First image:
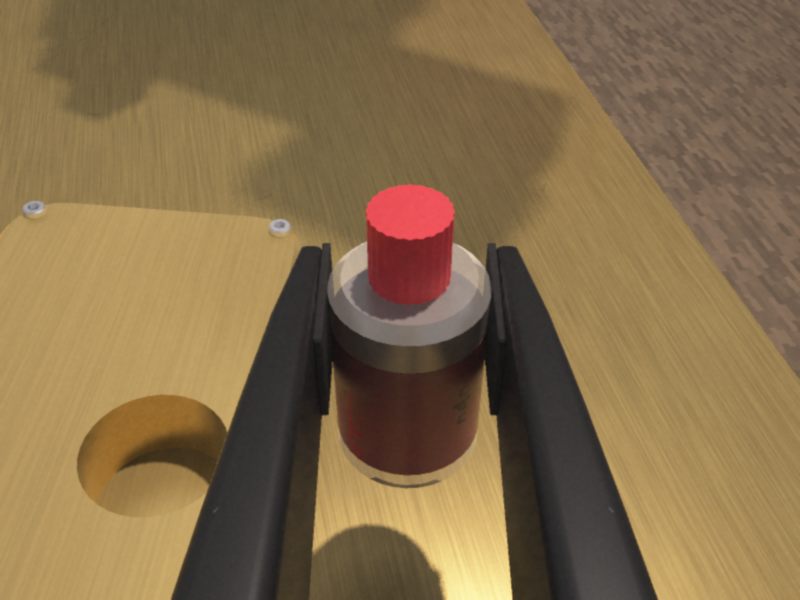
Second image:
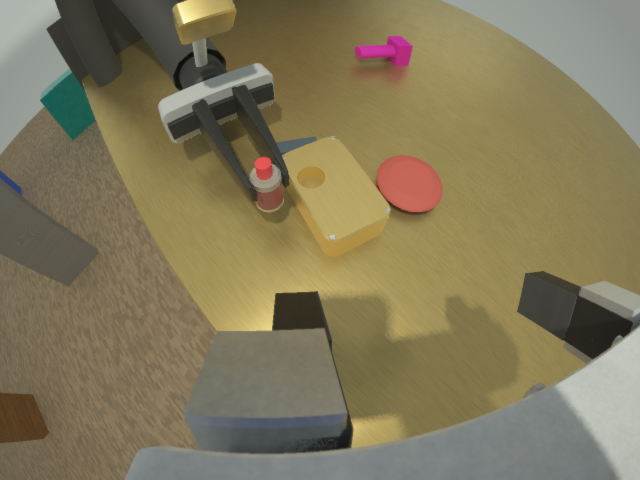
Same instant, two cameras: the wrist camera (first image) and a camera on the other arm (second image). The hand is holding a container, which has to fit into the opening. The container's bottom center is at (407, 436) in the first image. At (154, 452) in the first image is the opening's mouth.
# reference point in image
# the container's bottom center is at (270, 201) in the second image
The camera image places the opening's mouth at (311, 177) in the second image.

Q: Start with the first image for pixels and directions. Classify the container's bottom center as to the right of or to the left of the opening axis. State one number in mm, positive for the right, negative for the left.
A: +43.9
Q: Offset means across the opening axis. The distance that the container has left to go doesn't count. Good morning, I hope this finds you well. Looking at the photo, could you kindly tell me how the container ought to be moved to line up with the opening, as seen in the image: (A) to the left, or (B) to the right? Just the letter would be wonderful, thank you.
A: A
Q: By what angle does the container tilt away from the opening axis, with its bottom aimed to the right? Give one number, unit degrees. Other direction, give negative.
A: +3
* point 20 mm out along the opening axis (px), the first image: (136, 376)
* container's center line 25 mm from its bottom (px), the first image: (408, 339)
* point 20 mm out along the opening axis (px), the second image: (310, 163)
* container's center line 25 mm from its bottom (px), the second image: (266, 184)
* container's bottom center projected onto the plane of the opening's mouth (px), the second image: (270, 202)
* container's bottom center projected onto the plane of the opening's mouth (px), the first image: (407, 439)
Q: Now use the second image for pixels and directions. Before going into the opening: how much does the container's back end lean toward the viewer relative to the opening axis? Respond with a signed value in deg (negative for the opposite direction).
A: -1
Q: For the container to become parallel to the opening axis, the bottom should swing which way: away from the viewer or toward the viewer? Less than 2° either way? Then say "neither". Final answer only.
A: neither
